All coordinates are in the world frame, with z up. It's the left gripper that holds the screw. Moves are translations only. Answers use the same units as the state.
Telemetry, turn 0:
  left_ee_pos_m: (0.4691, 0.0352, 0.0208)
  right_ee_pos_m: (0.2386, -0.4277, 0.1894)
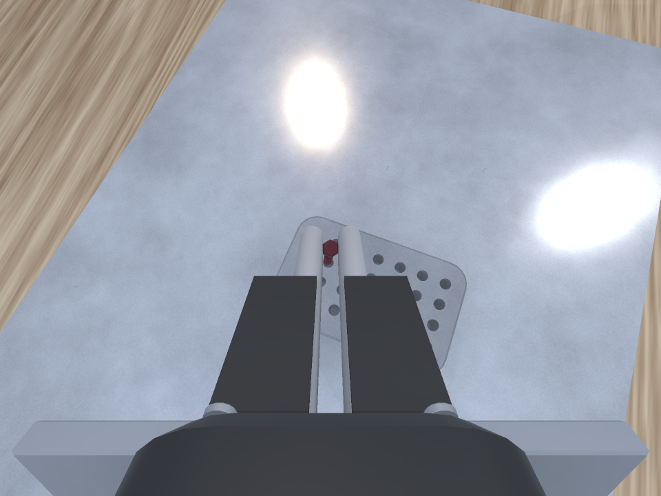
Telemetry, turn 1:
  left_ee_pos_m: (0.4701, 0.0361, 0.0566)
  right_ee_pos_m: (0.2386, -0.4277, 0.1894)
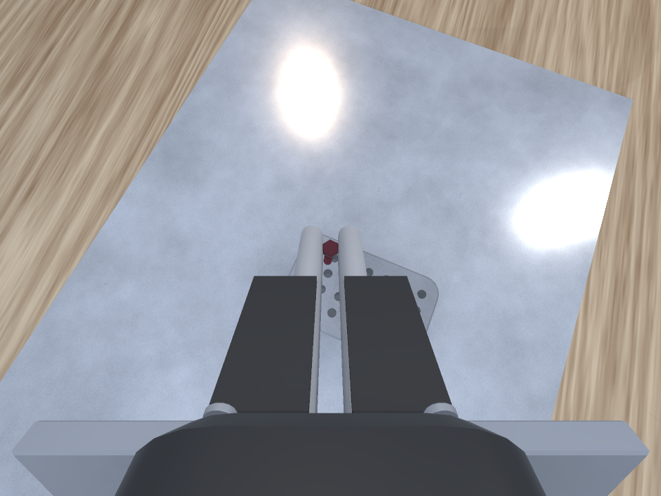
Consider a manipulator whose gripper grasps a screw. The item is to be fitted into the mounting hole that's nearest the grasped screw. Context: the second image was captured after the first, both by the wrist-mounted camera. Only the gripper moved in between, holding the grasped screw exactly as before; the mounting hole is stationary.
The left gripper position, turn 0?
(0.4691, 0.0352, 0.0208)

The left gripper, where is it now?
(0.4701, 0.0361, 0.0566)

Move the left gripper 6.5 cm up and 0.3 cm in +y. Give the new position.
(0.4701, 0.0391, 0.1216)
